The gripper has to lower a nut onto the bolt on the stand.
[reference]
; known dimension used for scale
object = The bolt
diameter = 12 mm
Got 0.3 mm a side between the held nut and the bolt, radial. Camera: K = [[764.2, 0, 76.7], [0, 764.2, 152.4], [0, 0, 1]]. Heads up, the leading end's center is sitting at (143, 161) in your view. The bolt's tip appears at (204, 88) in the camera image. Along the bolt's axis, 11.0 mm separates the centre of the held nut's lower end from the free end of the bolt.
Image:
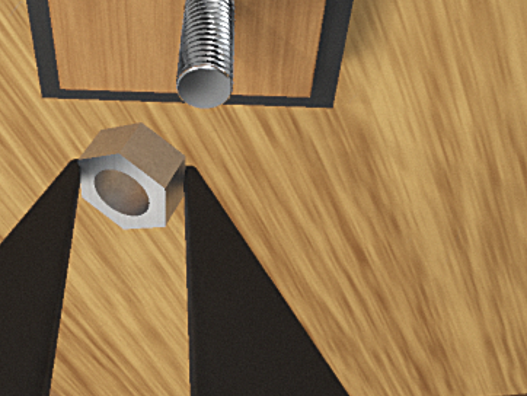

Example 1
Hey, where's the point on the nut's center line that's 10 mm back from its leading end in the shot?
(121, 192)
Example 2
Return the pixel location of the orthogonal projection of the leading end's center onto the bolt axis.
(201, 124)
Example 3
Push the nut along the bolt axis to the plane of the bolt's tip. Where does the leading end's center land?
(148, 125)
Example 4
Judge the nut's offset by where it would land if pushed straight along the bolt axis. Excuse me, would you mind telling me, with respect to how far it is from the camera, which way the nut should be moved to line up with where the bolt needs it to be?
Nearer the camera
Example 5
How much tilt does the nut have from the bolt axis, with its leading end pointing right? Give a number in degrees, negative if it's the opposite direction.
20
